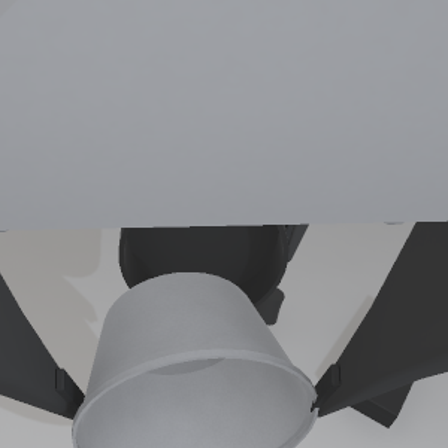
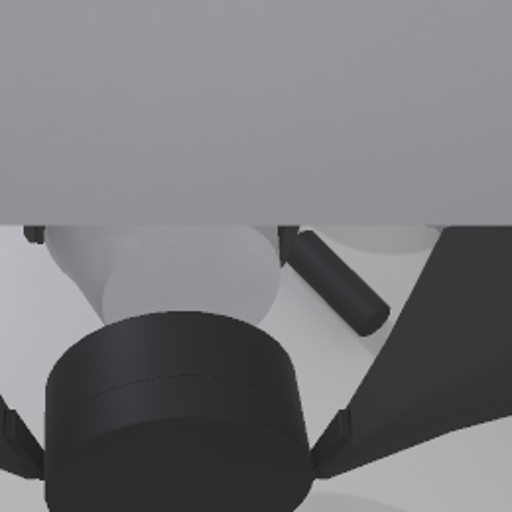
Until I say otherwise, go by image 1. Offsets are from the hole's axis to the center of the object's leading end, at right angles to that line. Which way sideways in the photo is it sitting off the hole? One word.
left
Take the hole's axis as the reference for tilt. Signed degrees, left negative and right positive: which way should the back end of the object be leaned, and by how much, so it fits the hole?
-7.9°
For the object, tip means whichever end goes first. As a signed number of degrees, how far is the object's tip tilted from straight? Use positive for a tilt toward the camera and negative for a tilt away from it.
+5.7°
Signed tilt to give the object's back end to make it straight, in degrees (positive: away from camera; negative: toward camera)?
-5.7°
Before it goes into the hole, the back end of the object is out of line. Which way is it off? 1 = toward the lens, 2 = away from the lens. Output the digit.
2
